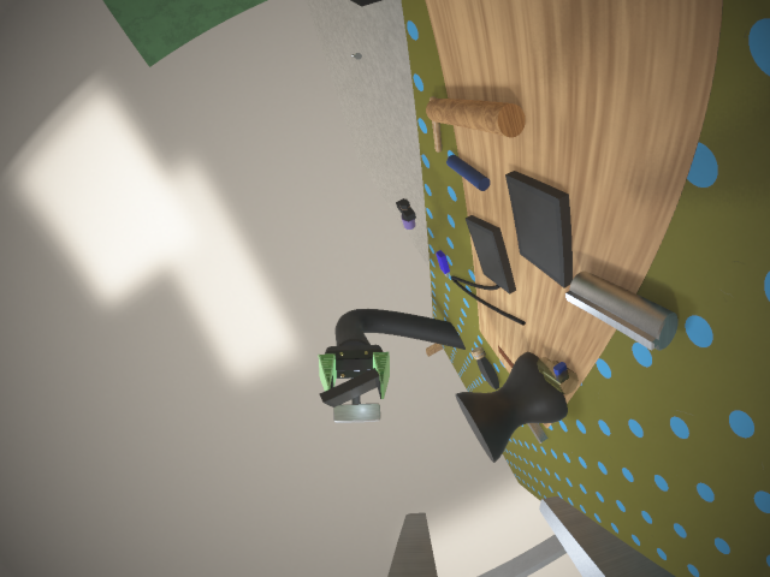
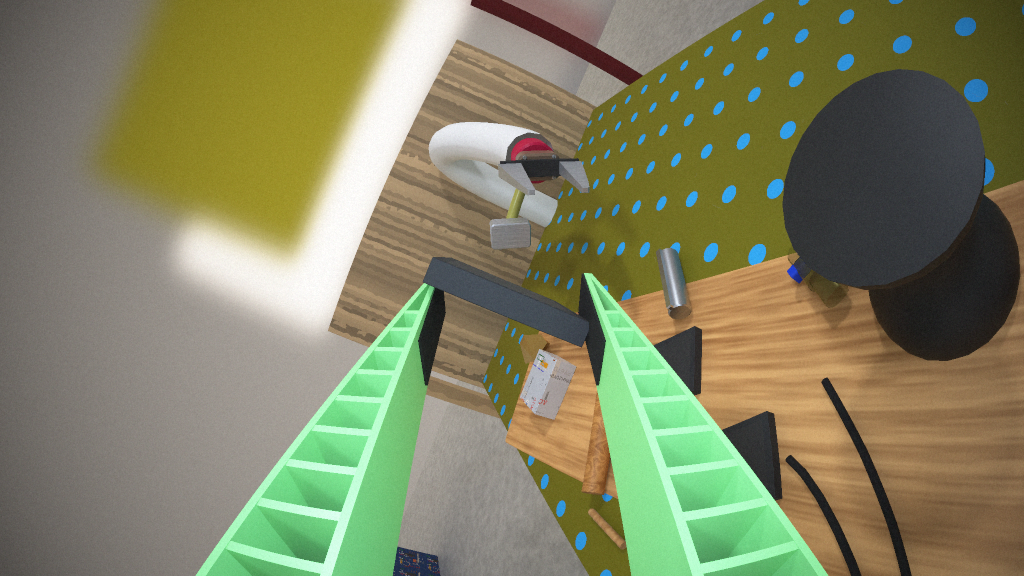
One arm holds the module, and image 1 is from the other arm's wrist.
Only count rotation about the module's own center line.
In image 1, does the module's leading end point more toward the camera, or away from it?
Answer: toward
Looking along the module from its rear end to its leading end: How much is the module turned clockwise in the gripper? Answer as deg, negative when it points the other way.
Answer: 23
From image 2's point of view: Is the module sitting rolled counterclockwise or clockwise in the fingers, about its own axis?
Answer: clockwise
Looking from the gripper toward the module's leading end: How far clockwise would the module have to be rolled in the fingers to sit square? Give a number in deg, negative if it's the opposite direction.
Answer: -23
